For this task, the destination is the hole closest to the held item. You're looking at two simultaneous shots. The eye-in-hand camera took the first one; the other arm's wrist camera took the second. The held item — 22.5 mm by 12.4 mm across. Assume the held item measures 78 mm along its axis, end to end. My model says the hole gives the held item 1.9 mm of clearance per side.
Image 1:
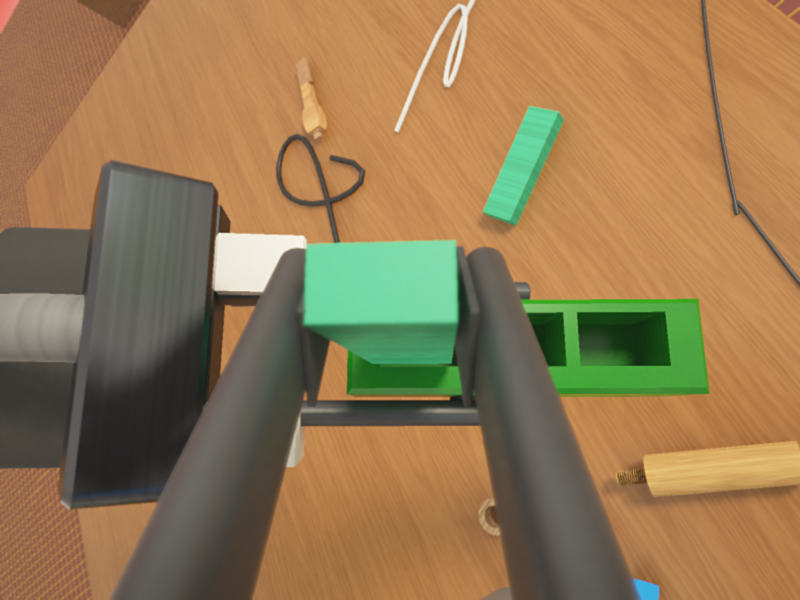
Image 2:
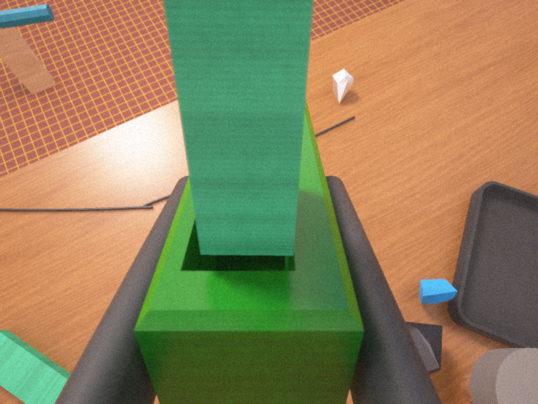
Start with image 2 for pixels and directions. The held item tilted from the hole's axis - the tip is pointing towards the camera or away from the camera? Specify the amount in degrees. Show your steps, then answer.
If it were straight, the held item would be seen about 55° from end-on
It's seen about 51° from end-on
Its rear end leans 55 - 51 = 4° towards the camera, so its tip points away from the camera
Answer: 4 deg away
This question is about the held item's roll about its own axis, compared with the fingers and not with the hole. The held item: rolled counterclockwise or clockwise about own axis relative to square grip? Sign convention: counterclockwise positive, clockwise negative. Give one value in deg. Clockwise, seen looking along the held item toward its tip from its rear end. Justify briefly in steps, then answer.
Across its tip, its midline runs from (211, 203) to (289, 204)
Square in the fingers, that would run from (211, 203) to (289, 204)
So it's rolled about 0°
Answer: 0
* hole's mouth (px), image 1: (418, 339)
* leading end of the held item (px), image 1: (412, 342)
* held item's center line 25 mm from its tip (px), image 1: (405, 331)
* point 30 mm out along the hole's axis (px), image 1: (419, 323)
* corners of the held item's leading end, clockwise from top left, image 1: (373, 322), (450, 320), (451, 363), (373, 364)
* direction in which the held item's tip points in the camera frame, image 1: [0.08, 0.19, 0.98]
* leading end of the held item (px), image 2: (250, 204)
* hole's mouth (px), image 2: (243, 214)
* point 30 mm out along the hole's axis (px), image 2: (233, 16)
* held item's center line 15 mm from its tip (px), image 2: (248, 115)
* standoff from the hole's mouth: 3.6 mm
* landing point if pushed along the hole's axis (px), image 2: (251, 221)
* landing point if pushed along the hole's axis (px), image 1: (412, 344)
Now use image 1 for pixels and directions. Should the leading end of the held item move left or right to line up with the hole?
right
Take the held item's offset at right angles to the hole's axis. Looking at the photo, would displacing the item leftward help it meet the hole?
No
